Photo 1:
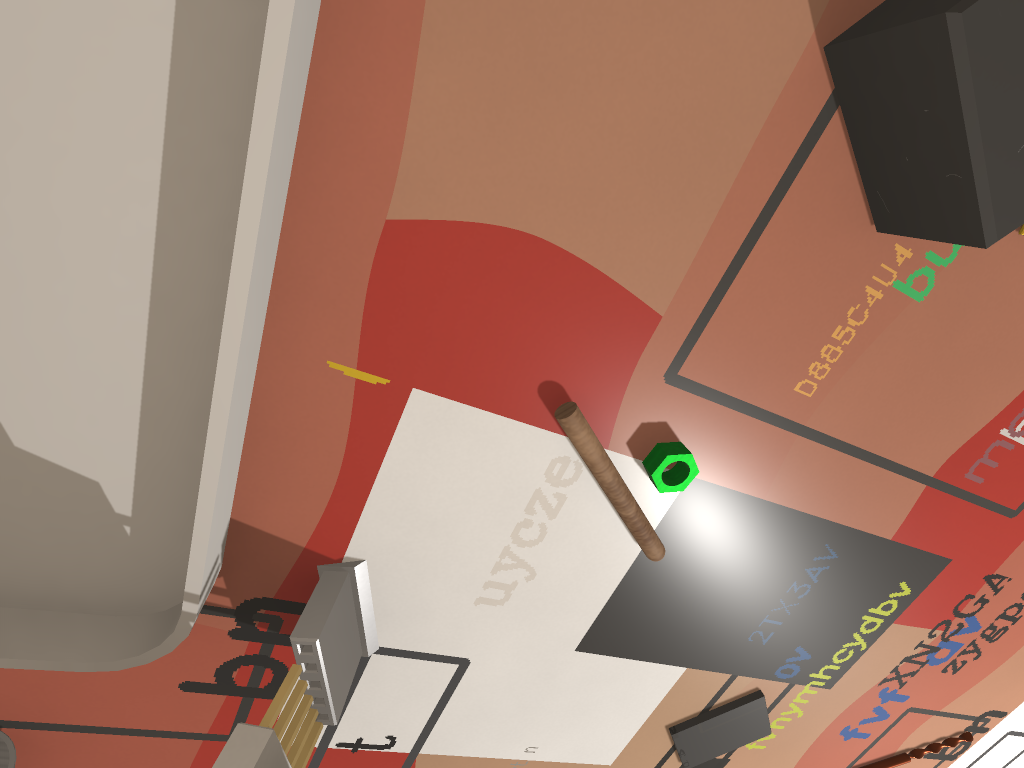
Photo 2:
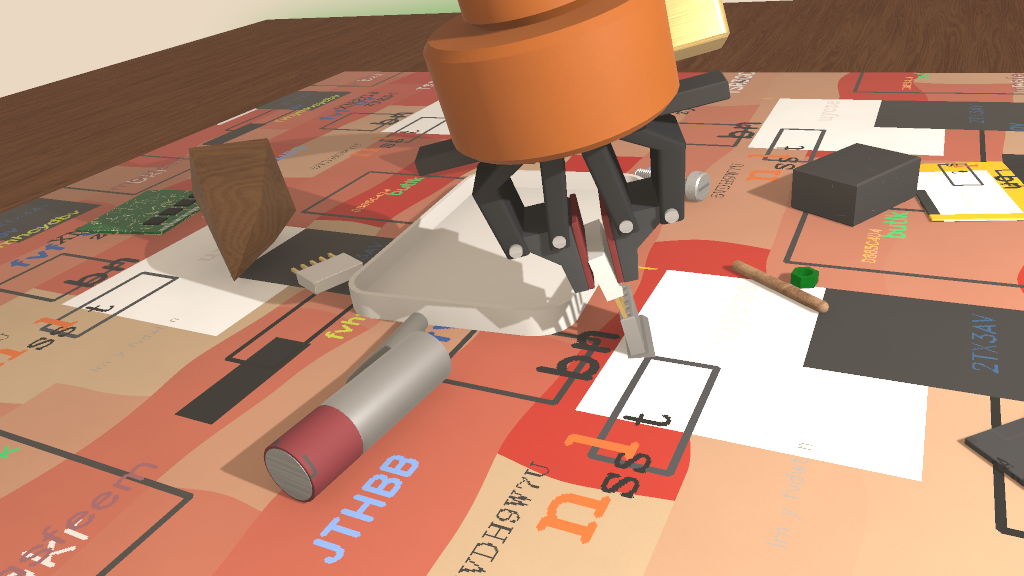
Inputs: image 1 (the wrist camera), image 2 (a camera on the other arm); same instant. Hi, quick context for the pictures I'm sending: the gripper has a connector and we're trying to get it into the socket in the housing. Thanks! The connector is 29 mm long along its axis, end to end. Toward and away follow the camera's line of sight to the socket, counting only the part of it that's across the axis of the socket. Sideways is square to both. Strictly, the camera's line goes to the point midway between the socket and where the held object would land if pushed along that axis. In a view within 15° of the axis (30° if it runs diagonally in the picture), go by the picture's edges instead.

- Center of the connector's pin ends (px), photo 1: (309, 696)
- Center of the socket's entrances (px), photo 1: (313, 685)
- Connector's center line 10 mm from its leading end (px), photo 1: (278, 759)
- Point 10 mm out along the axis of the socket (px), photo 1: (289, 744)
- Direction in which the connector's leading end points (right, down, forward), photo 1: [0.15, -0.48, 0.86]
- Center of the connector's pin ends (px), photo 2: (622, 300)
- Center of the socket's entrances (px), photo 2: (624, 301)
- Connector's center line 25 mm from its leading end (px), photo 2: (597, 248)
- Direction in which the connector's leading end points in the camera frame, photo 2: [0.42, 0.76, 0.49]
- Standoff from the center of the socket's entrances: 1 mm
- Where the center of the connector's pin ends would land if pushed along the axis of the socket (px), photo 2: (623, 303)
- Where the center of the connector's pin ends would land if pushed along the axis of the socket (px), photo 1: (311, 690)

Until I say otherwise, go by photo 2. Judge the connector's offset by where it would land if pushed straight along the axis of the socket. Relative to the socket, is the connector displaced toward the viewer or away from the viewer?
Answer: Toward the viewer

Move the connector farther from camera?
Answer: Yes

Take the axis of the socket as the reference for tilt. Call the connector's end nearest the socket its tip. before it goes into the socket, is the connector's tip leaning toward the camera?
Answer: no

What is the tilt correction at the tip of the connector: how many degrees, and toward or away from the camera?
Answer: 5° toward the camera

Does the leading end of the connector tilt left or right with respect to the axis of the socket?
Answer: Right

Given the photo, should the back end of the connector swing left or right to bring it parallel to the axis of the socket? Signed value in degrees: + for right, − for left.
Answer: +7

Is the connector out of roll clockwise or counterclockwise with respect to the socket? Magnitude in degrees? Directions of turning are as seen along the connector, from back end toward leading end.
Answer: 0°
